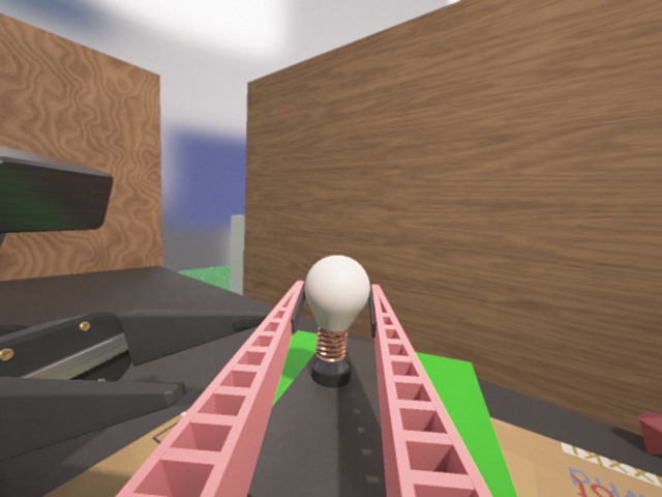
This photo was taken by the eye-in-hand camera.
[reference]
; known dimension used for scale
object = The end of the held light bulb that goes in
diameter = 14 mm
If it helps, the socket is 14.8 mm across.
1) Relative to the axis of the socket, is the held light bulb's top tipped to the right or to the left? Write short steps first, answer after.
Bottom at (330, 355)
30 mm back along its center line: (336, 290)
If it were straight, that would be at (333, 290)
The difference has a component of 3.1 px to the right
At about 2.27 px/mm, that's 3.1 / 2.27 = 1.4 mm
Its top leans asin(1.4 / 30) = 3° that way, so its bottom points to the left
So: right

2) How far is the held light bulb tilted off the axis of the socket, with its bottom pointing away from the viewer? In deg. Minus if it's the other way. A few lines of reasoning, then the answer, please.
If it were straight, the held light bulb would be seen about 63° from end-on
It's seen about 64° from end-on
Its top leans 64 - 63 = 1° away from the viewer, so its bottom points toward the viewer
So: -1

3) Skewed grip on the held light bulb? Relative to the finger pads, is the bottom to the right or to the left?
left
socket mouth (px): (331, 365)
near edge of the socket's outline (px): (331, 374)
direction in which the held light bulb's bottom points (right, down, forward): [-0.10, 0.99, 0.10]
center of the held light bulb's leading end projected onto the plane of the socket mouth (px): (329, 365)
